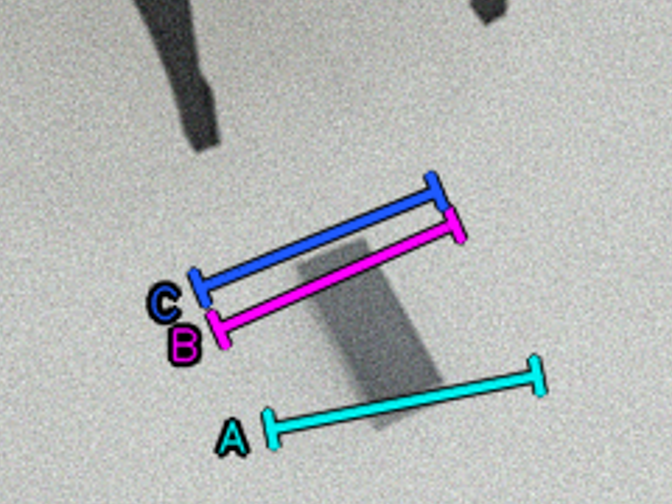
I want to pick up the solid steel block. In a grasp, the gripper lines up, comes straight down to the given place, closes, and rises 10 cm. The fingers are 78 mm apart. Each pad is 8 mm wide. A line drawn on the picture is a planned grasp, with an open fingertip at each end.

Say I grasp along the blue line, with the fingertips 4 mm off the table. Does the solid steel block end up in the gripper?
No.
